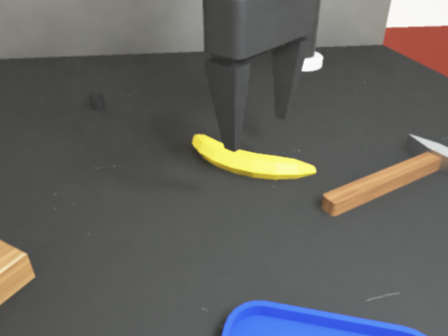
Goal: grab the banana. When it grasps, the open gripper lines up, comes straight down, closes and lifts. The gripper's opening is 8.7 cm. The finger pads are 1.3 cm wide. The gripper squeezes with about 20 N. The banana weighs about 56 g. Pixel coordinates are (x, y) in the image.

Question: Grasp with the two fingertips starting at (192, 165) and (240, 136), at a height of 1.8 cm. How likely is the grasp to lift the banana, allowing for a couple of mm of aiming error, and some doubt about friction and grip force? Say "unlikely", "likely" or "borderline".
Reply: borderline
